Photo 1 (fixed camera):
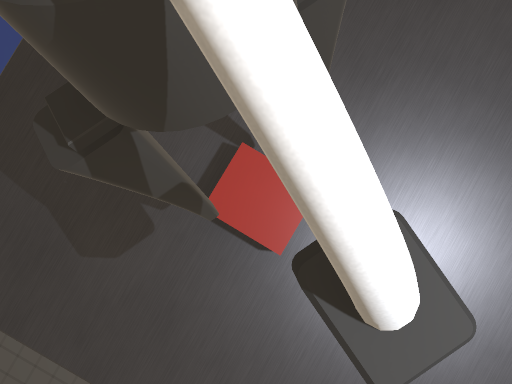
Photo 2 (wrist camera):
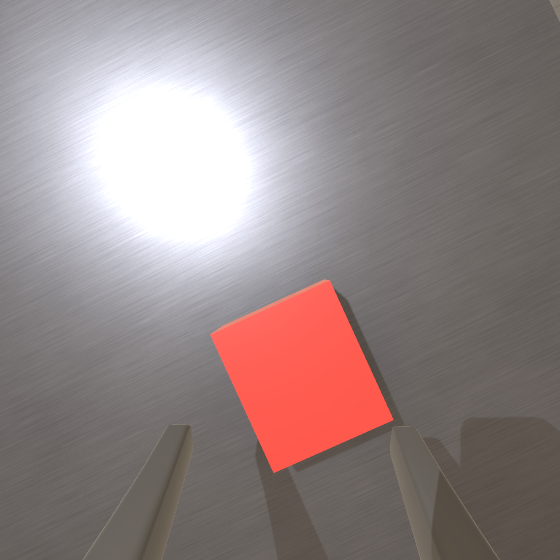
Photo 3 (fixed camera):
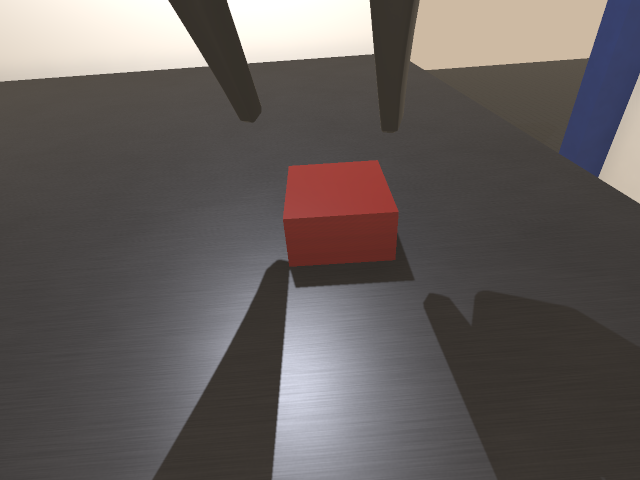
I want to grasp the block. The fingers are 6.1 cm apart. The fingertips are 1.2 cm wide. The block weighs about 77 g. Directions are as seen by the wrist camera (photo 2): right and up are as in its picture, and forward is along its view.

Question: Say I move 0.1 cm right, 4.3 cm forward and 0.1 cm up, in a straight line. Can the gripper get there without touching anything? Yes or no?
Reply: No
